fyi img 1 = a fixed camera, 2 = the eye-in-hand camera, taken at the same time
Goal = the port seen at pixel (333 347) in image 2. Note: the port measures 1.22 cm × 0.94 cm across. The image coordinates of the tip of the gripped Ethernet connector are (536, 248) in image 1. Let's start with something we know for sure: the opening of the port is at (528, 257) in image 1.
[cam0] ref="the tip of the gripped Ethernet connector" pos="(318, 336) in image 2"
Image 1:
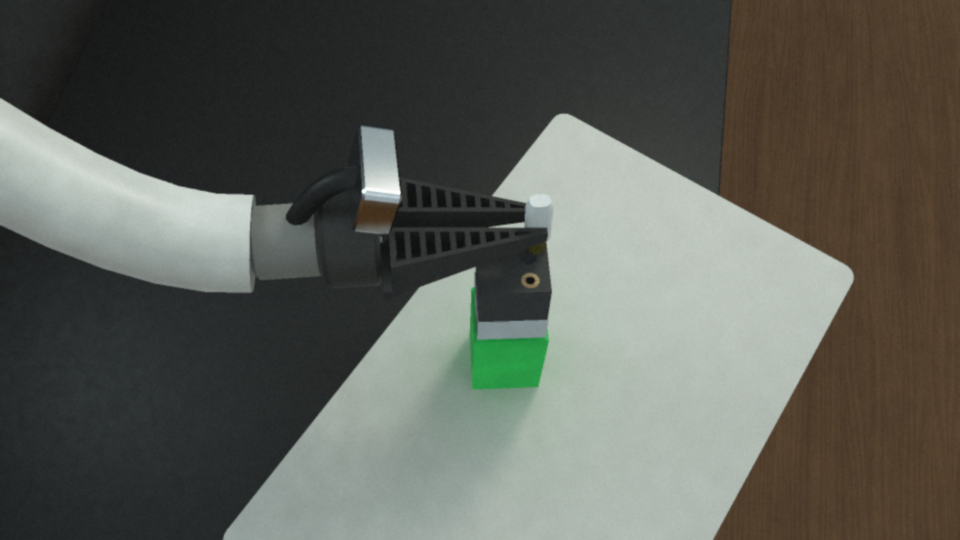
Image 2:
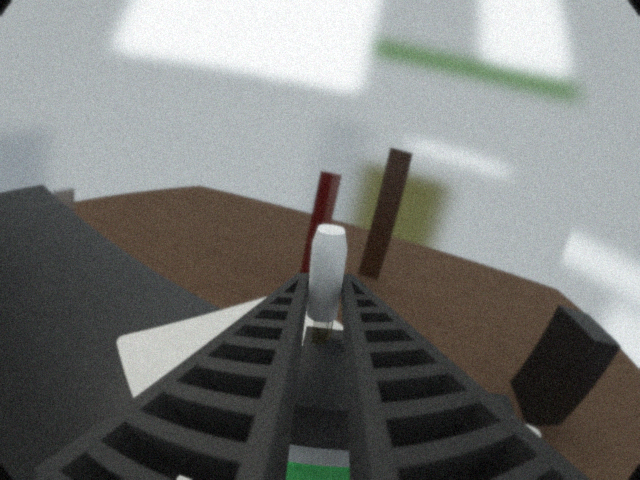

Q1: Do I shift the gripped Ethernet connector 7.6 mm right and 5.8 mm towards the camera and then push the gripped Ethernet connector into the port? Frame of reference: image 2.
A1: No. Roll the gripped Ethernet connector 3° clockwise, as seen from its rear end. Then make that move, and guide it straight in.
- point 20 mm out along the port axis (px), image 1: (530, 240)
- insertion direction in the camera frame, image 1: [-0.02, 0.56, 0.83]
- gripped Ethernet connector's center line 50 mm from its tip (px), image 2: (330, 235)
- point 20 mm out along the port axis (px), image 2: (339, 311)
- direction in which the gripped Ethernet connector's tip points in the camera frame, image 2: [-0.09, 0.95, 0.31]
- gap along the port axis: 0.3 mm
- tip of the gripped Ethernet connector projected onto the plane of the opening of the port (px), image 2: (318, 336)
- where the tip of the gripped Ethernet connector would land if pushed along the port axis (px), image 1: (536, 248)
